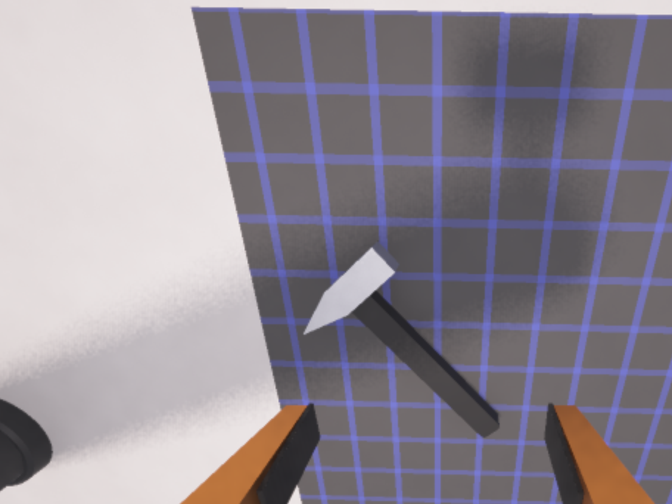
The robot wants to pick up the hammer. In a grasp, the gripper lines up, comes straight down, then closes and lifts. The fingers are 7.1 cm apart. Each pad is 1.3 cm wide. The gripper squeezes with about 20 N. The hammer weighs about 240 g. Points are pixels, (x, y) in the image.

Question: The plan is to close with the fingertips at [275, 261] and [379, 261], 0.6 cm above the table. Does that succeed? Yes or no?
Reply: No
